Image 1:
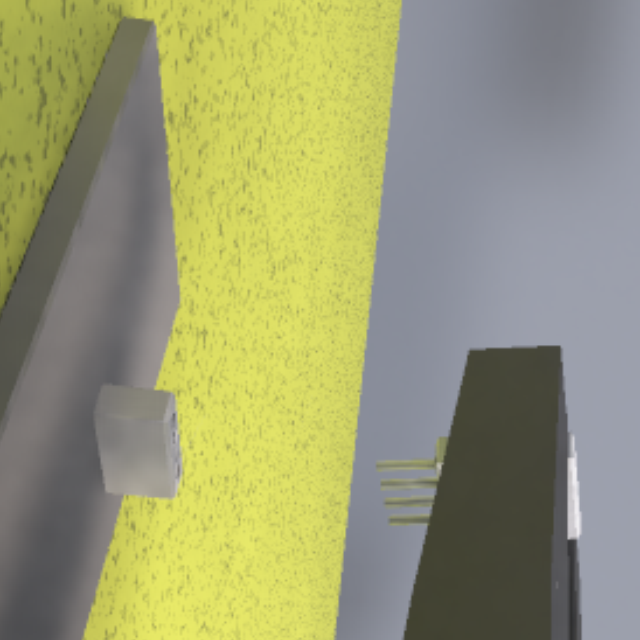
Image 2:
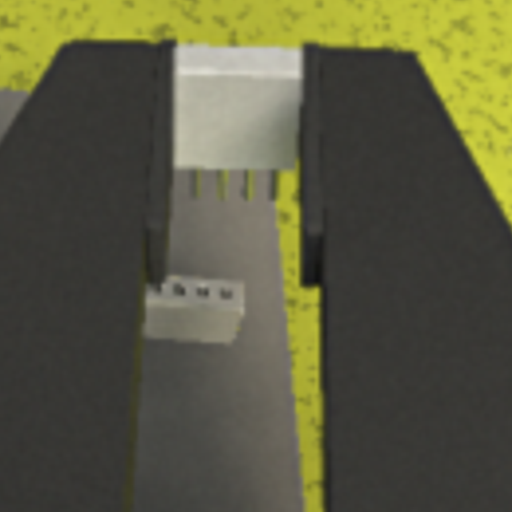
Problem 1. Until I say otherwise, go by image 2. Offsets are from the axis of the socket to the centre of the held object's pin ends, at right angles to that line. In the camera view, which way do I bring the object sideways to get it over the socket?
To the left
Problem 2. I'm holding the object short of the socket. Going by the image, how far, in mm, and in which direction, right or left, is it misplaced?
1.0 mm, right
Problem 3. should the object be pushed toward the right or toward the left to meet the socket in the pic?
toward the left
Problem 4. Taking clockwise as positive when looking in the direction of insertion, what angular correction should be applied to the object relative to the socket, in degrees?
-5°
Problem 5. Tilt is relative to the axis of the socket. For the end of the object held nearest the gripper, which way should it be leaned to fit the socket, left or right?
right
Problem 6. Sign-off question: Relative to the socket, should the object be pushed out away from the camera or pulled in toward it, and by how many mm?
Out away from the camera, 2.8 mm
